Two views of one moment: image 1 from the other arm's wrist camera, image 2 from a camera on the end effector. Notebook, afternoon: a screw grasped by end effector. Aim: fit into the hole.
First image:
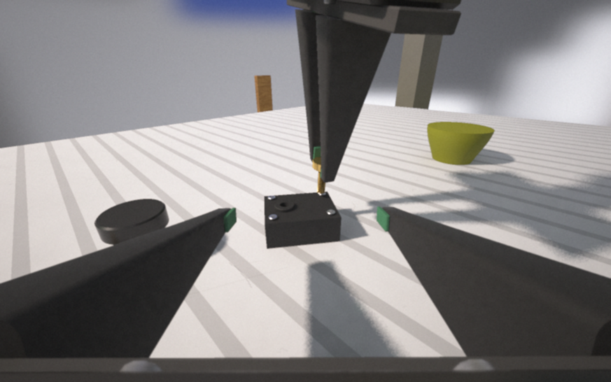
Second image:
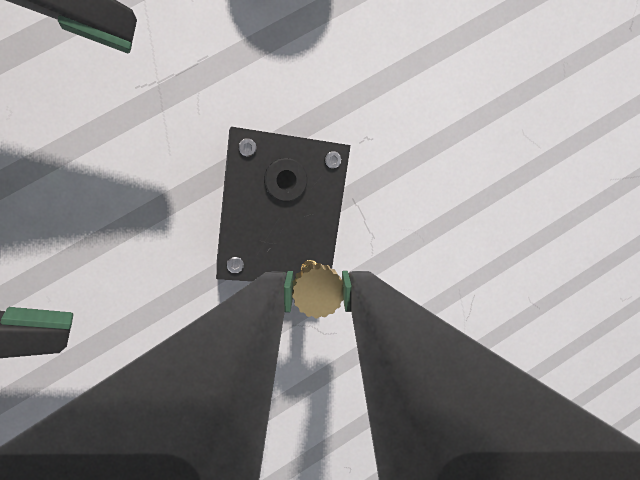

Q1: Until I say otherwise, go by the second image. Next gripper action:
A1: Tilt the screw's tail end 7° right, pivoting on its tip. Shift the screw 7 mm left and 29 mm up in the image. Then slide it straight in.
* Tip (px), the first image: [320, 192]
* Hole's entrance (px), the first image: [284, 204]
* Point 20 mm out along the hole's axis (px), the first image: [283, 177]
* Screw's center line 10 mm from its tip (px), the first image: [321, 179]
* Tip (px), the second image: [309, 268]
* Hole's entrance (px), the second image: [286, 180]
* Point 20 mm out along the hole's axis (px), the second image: [298, 185]
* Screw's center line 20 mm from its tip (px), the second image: [316, 287]
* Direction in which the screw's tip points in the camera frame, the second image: [-0.11, -0.22, 0.97]
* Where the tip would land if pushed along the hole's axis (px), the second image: [308, 266]
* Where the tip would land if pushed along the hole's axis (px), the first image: [320, 194]
